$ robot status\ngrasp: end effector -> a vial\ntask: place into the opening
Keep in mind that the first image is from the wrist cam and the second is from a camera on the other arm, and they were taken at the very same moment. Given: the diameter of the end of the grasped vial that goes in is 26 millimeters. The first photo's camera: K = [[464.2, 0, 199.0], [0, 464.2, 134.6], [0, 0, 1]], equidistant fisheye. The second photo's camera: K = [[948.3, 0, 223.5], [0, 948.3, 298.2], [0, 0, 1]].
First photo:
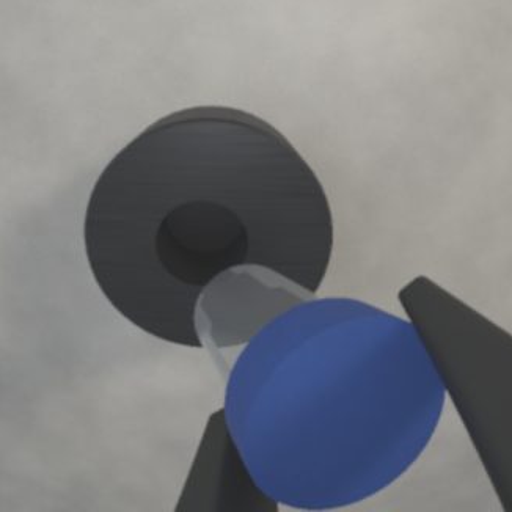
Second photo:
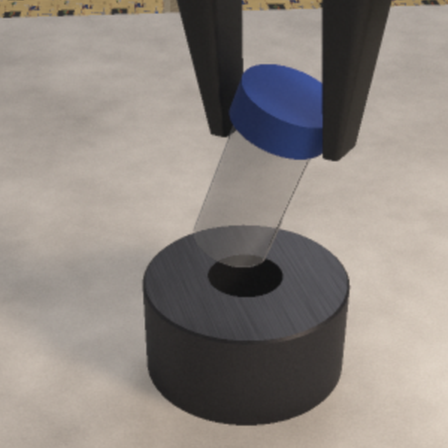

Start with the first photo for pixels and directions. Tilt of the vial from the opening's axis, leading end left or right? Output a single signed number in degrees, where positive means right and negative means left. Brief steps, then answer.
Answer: Leading end at [245, 313]
50 mm back along its center line: [328, 397]
If it were straight, that would be at [255, 465]
The difference has a component of 67.3 px right
At about 6.41 px/mm, that's 67.3 / 6.41 = 10.5 mm
Its tail end leans asin(10.5 / 50) = 12° that way, so its leading end points left
Answer: -12

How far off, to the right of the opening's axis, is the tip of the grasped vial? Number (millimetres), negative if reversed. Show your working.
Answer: Leading end at [245, 313], opening at [201, 244]
Gap along the axis ≈ 23.0 mm
Pushed straight in, it lands at [241, 274]
Its miss has a component of 40.5 px right
Scale that way ≈ 3.43 px/mm
Offset = 40.5 / 3.43 = 11.8 mm
Answer: 11.8

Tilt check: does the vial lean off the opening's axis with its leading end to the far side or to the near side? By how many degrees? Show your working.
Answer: Leading end at [245, 313]
50 mm back along its center line: [328, 397]
If it were straight, that would be at [255, 465]
The difference has a component of 54.0 px to the near side
At about 4.3 px/mm, that's 54.0 / 4.3 = 12.6 mm
Its tail end leans asin(12.6 / 50) = 15° that way, so its leading end points to the far side
Answer: 15° to the far side

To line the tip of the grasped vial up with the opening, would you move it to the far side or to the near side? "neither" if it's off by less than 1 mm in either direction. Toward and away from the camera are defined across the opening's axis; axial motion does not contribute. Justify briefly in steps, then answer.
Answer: The first photo: leading end at [245, 313], opening at [201, 244]
The second photo: leading end at [230, 242], opening at [245, 275]
Let g be the gap along the axis, d the offset away from the first photo's camera, and s the offset to the right in the first photo
s ≈ 11.8 mm
In the first photo it looks 16.3 mm out along the axis: 0.38 g + 0.92 d - 0.1 s = 16.3
In the second photo it looks 10.9 mm out along the axis: 0.82 g - 0.18 d - 0.54 s = 10.9
Solving: g = 23.1 mm, d = 9.4 mm
Answer: Near side
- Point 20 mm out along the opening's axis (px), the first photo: [198, 275]
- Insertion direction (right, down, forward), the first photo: [0.05, -0.15, 0.99]
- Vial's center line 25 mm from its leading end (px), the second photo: [254, 184]
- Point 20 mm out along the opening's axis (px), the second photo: [246, 227]
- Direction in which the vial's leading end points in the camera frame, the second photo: [-0.30, 0.69, 0.66]
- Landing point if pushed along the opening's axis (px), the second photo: [229, 298]

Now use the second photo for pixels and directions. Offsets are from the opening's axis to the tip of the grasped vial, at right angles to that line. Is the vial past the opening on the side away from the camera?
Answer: No

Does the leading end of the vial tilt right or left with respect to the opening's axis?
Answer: Left

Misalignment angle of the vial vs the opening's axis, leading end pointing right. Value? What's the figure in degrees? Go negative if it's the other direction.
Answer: -18
